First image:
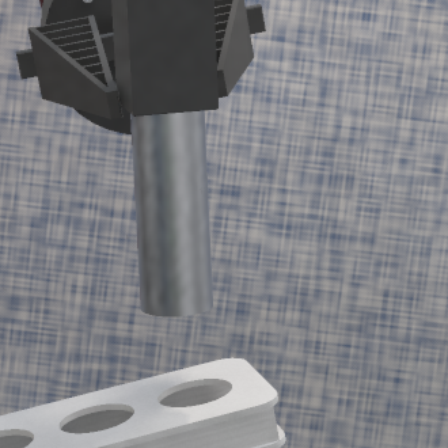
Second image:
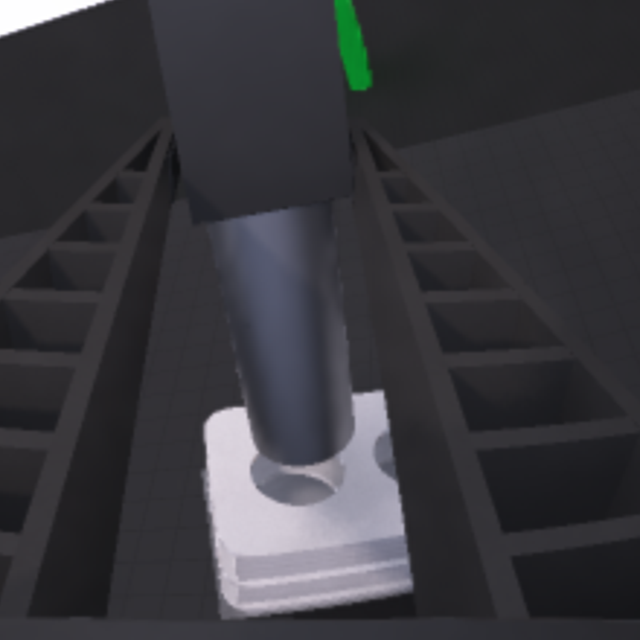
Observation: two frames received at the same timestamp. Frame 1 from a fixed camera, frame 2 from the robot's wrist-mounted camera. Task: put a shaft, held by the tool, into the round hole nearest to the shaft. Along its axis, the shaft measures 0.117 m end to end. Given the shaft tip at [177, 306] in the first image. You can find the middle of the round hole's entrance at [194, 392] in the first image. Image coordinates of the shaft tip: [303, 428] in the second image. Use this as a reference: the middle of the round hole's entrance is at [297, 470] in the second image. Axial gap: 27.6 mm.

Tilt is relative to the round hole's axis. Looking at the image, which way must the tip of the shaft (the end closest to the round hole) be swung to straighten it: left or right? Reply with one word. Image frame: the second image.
left
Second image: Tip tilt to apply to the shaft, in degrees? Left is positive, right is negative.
+7.7°
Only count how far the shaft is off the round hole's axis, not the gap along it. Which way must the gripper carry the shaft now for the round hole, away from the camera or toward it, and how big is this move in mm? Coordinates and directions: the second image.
Away from the camera, 10.5 mm.
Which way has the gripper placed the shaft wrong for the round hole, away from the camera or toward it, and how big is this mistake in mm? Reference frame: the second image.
Toward the camera, 10.5 mm.
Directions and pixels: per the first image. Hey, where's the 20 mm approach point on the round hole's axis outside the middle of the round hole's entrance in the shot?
[184, 336]
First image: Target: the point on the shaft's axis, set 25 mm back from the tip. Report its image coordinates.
[173, 235]
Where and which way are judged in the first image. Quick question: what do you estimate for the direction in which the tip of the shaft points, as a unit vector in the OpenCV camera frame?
[0.04, 0.98, 0.19]
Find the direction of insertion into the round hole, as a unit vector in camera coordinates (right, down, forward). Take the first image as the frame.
[0.18, 0.96, 0.21]
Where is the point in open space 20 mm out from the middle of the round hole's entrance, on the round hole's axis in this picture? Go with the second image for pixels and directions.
[300, 419]
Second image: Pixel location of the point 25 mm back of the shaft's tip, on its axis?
[291, 351]
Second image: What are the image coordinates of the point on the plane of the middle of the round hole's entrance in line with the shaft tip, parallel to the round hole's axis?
[299, 499]
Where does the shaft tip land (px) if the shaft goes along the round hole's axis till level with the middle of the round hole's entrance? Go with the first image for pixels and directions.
[191, 383]
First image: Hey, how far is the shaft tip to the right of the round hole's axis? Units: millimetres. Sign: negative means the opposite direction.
-0.5
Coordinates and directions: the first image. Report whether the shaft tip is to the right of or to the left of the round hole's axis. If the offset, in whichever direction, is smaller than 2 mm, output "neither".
neither
